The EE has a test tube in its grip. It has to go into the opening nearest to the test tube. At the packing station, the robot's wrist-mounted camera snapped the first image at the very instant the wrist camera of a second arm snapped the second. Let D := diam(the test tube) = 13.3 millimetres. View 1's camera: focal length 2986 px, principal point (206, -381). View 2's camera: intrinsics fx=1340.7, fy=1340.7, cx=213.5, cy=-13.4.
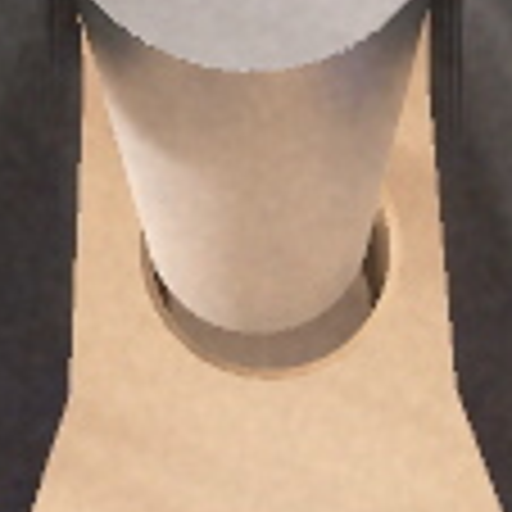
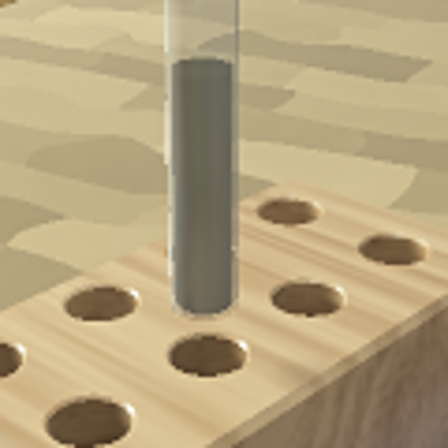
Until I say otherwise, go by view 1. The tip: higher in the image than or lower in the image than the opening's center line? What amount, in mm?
0.3 mm higher
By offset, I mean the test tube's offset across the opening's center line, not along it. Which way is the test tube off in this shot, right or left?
It's off to the left.
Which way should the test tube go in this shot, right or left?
It should go right.
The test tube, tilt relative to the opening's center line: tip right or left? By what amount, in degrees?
0°
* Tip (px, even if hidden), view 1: (257, 220)
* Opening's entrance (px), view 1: (270, 245)
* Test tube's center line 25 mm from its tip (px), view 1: (256, 154)
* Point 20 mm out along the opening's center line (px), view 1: (270, 201)
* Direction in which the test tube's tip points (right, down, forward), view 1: [0.02, 0.32, 0.95]
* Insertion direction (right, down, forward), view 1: [0.02, 0.32, 0.95]
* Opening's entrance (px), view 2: (208, 353)
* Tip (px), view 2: (204, 305)
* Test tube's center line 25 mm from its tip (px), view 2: (203, 183)
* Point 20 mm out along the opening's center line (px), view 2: (207, 257)
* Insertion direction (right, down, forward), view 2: [0.01, 0.97, 0.26]
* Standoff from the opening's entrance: 9.8 mm
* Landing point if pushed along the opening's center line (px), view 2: (204, 352)
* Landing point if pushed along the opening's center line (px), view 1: (258, 241)
